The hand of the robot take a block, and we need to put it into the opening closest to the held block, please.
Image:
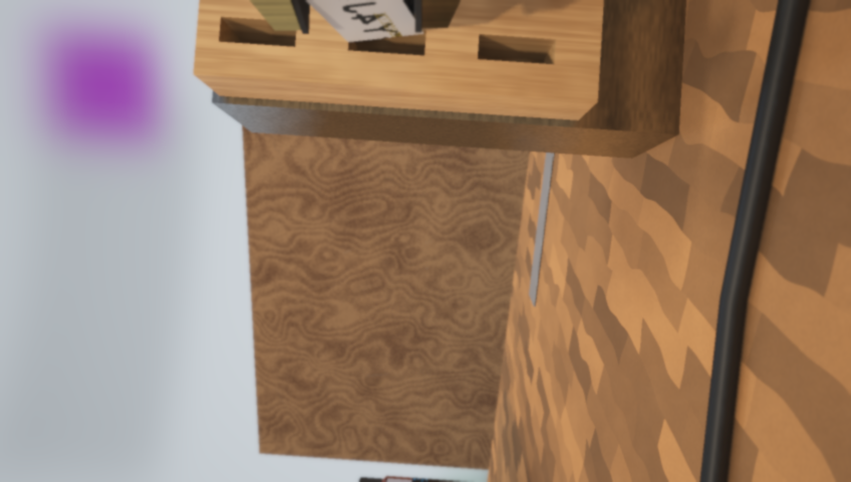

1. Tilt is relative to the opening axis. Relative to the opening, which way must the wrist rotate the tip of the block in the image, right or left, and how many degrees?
Left, 13 degrees
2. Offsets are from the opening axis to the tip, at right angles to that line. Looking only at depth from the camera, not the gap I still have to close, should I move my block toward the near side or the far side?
Toward the far side.
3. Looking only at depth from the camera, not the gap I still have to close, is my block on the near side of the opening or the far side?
It's on the near side.
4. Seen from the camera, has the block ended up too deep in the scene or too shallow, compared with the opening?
Too shallow
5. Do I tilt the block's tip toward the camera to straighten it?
No.
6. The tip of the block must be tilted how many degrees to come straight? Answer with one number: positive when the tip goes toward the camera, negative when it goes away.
-3°
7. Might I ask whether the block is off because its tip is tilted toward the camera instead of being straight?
Yes
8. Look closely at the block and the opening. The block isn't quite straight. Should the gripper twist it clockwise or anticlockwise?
clockwise
